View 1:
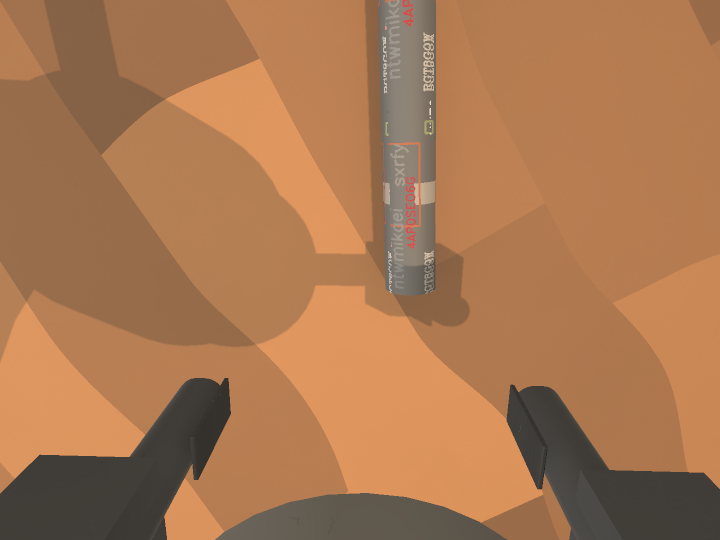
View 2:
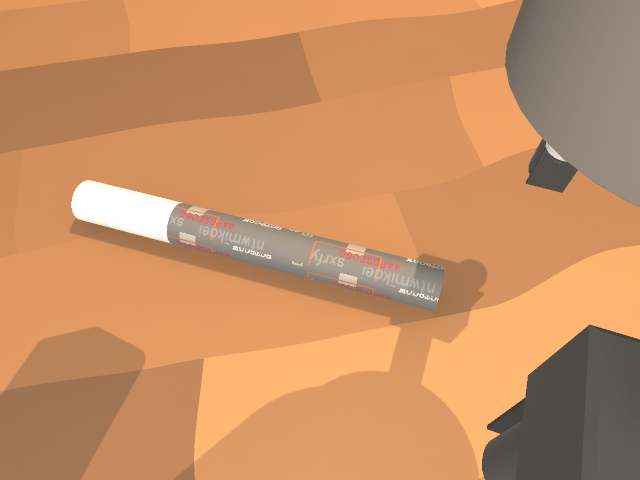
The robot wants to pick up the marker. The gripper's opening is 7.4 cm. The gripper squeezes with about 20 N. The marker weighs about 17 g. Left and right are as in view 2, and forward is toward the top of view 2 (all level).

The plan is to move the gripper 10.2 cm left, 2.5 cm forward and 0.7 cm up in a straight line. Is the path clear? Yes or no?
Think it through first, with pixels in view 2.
Path of the gripper's tip: [530, 292] to [155, 204]
Height above the table: 4.4 cm to 5.0 cm
Nothing is in the way.
Answer: Yes
